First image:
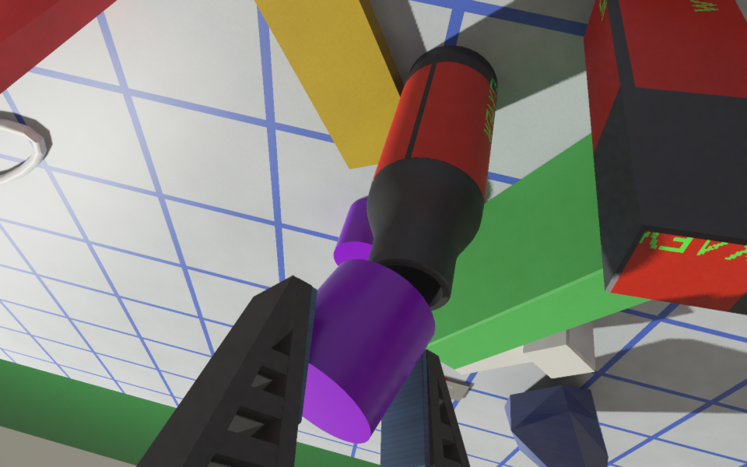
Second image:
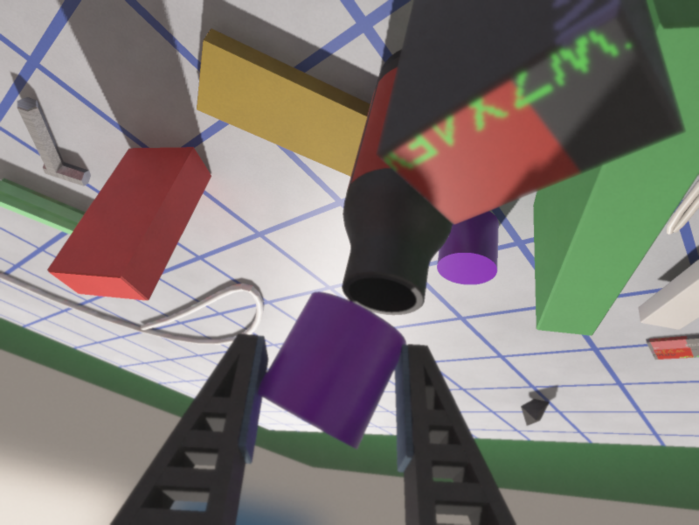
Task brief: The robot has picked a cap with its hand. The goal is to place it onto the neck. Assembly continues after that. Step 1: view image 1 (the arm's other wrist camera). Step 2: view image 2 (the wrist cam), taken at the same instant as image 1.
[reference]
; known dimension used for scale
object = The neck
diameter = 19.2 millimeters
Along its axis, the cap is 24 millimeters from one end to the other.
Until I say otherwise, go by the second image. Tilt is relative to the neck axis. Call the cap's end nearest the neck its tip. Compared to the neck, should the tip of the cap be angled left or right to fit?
Left.
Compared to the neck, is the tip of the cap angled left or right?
Right.
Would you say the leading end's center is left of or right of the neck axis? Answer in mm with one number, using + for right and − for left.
-4
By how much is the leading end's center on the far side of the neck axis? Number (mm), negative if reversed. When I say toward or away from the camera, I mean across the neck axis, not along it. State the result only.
1
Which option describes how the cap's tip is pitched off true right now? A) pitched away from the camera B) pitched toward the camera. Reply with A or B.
B
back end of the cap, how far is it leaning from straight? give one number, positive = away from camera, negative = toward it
+11°
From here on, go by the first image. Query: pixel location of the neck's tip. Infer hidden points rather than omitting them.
[405, 288]
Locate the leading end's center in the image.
[383, 303]
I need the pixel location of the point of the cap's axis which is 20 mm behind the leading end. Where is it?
[326, 380]
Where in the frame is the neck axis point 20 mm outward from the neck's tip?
[386, 374]
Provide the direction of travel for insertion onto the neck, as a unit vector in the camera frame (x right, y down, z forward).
[0.23, -0.74, 0.64]
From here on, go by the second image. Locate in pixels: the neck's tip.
[382, 296]
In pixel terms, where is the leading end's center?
[358, 319]
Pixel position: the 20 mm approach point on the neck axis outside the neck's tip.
[366, 380]
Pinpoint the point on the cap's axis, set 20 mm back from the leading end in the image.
[315, 402]
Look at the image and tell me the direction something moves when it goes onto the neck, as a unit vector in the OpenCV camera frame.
[0.20, -0.83, 0.52]
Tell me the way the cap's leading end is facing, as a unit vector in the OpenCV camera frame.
[0.46, -0.83, 0.32]
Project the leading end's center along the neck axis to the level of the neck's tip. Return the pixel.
[363, 294]
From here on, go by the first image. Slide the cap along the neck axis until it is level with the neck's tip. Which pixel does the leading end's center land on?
[389, 278]
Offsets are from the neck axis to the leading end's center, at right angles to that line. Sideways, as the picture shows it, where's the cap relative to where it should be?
Too far left
